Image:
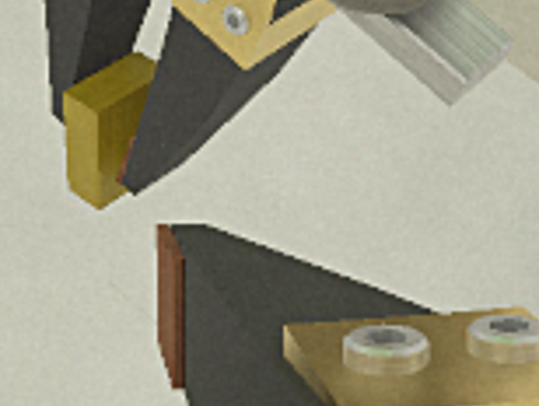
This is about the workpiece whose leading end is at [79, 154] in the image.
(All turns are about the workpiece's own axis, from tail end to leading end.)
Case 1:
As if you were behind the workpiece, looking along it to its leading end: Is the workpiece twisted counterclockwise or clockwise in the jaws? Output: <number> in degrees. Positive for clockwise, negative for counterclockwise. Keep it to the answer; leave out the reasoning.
19
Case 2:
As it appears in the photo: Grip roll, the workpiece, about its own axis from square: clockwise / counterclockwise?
Counterclockwise
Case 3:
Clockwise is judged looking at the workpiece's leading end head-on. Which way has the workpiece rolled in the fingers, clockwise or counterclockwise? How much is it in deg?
Counterclockwise, 19°
